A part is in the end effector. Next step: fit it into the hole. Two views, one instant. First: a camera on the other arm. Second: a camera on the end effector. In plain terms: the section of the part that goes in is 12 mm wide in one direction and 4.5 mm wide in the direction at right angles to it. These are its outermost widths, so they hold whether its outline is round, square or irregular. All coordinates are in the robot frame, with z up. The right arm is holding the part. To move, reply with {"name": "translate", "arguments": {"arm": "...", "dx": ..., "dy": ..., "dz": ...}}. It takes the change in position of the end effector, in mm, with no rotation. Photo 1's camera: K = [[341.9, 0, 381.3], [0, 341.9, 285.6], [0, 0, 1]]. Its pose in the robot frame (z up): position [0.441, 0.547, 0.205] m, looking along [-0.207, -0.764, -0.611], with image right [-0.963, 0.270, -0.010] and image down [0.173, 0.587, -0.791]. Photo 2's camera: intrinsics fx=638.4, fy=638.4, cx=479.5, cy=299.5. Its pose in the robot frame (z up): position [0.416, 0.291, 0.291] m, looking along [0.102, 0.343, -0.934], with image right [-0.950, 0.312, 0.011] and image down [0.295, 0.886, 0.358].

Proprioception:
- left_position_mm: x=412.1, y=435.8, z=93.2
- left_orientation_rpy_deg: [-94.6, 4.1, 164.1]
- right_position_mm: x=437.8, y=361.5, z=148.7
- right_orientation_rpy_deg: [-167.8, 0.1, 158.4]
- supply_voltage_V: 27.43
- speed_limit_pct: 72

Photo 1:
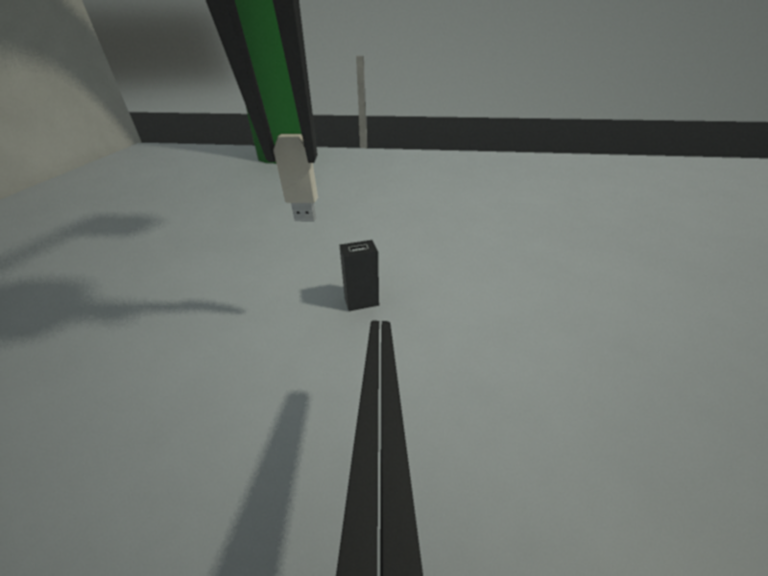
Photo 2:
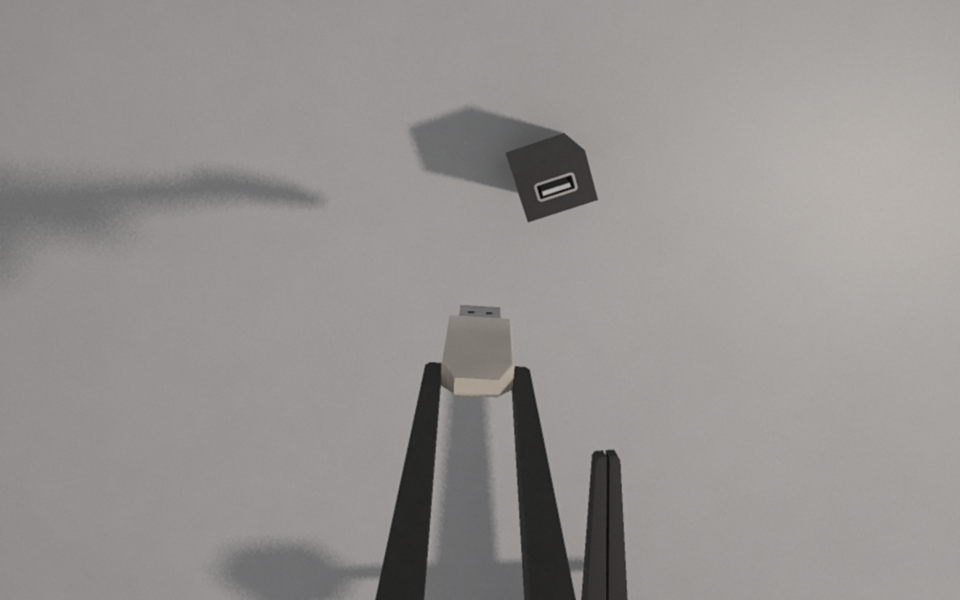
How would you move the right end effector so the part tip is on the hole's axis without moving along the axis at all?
{"name": "translate", "arguments": {"arm": "right", "dx": -34.3, "dy": -20.8, "dz": 0.0}}
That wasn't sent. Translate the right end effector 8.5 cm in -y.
{"name": "translate", "arguments": {"arm": "right", "dx": 0.0, "dy": -85.0, "dz": 0.0}}
